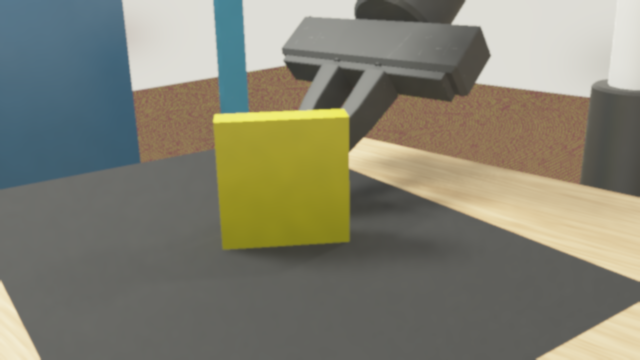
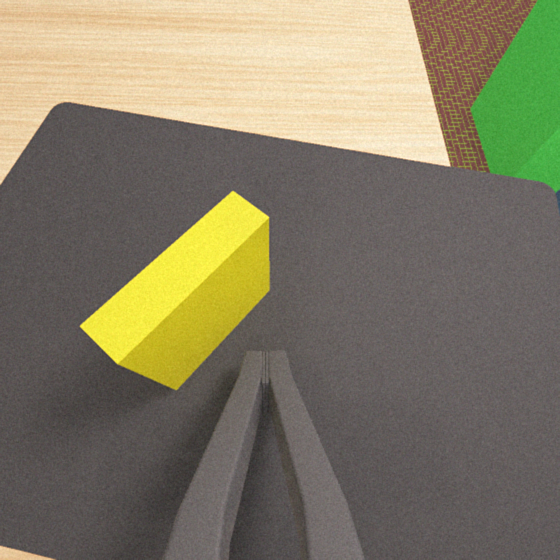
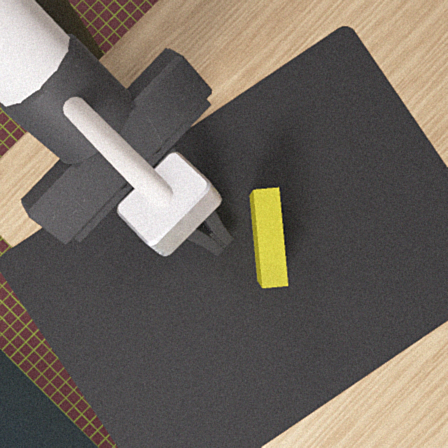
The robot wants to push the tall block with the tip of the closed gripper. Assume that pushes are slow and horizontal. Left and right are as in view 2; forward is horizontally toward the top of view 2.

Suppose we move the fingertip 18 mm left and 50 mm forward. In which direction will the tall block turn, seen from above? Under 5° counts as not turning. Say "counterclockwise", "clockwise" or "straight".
counterclockwise

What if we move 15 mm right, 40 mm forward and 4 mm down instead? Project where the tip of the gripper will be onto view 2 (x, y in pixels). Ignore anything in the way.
(295, 291)

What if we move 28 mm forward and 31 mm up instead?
(265, 285)
